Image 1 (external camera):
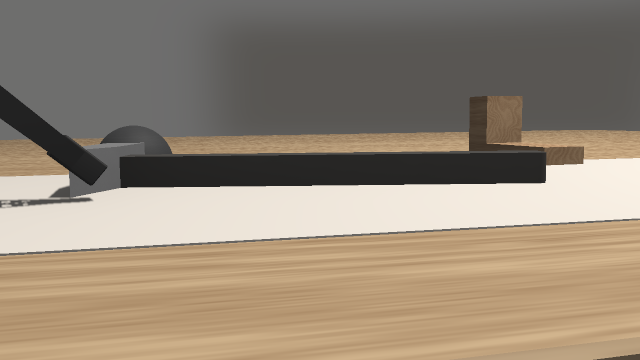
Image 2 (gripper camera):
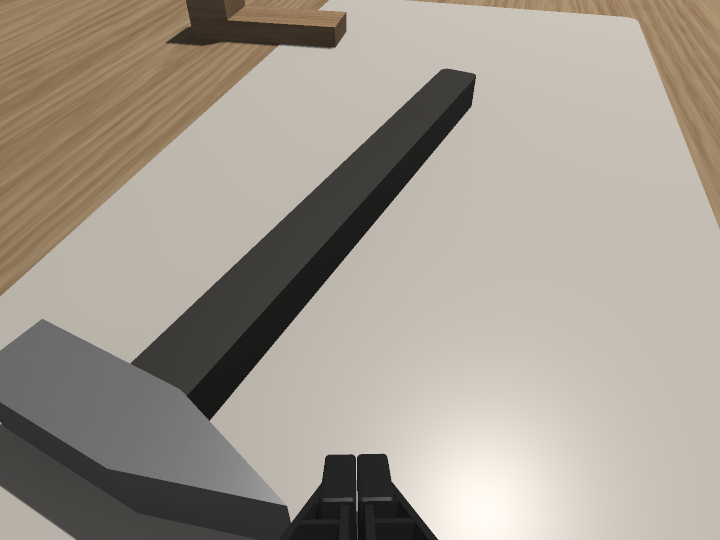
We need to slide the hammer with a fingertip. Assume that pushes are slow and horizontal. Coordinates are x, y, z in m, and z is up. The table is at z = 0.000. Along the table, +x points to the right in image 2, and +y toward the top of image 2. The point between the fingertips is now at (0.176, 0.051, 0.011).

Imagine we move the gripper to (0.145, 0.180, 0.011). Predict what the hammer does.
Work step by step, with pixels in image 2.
The push goes from (356, 478) to (283, 176).
In image 2, it goes mostly up.
The center of mass is at (171, 373).
The push's line passes right of the center of mass.
Pushing up, right of the center of mass, turns it counterclockwise.
Answer: It slides, and turns counterclockwise by about 25° (seen from above).

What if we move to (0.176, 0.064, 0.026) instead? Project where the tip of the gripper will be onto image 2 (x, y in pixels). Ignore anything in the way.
(356, 394)

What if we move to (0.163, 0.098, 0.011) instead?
(313, 326)

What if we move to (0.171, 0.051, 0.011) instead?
(333, 479)

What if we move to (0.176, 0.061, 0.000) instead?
(357, 462)

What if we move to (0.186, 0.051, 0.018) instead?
(404, 463)
